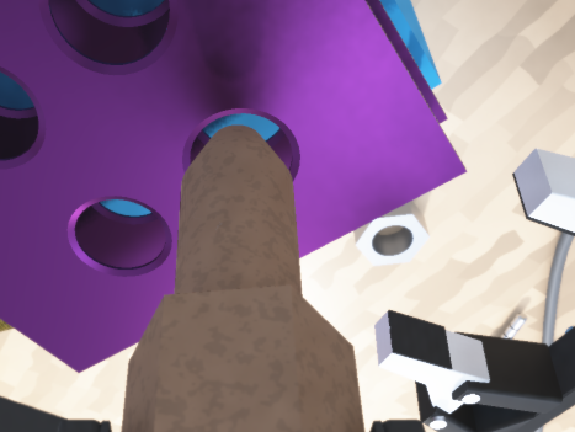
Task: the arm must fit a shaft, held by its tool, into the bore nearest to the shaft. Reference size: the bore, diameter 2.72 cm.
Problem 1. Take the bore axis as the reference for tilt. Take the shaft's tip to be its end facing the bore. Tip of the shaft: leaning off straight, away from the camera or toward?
Toward
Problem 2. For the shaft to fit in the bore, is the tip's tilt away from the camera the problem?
No
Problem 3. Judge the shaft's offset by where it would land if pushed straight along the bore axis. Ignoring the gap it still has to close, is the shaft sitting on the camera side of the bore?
Yes
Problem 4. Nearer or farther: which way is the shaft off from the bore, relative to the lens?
Nearer
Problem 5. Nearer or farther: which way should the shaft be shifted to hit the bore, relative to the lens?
Farther
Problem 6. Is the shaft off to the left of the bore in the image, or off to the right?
It's off to the left.
